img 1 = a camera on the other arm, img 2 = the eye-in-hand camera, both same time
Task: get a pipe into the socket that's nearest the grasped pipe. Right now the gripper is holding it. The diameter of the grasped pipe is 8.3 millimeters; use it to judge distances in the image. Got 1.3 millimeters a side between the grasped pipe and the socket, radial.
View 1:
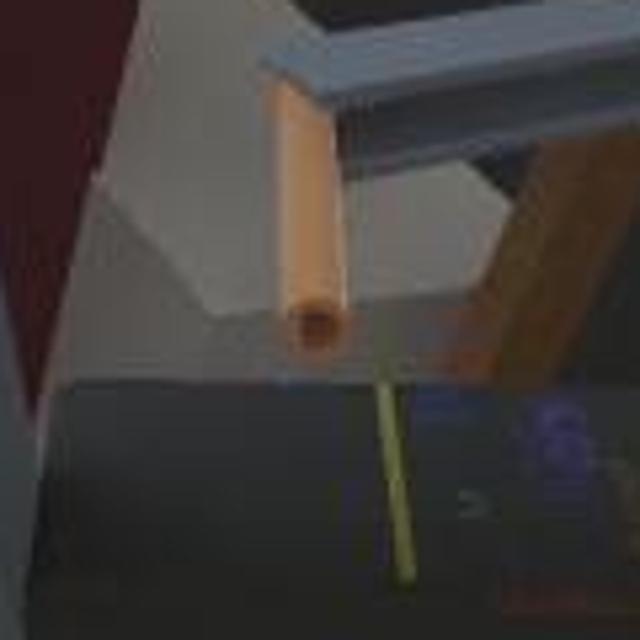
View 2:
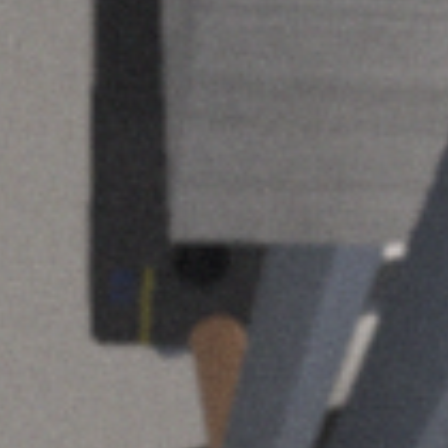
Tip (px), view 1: (316, 330)
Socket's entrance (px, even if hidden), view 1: (265, 539)
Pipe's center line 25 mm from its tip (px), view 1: (310, 229)
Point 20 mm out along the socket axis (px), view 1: (262, 421)
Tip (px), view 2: (217, 341)
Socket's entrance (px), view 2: (202, 262)
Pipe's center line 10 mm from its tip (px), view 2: (224, 373)
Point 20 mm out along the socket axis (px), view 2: (212, 314)
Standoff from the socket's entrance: 41.6 mm
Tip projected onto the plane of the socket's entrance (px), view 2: (195, 228)
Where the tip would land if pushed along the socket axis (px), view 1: (333, 554)
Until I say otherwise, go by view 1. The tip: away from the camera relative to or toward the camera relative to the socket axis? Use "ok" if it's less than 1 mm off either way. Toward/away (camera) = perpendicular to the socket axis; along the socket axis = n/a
Away
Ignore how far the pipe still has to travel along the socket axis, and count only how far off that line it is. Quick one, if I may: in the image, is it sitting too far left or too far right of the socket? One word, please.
right
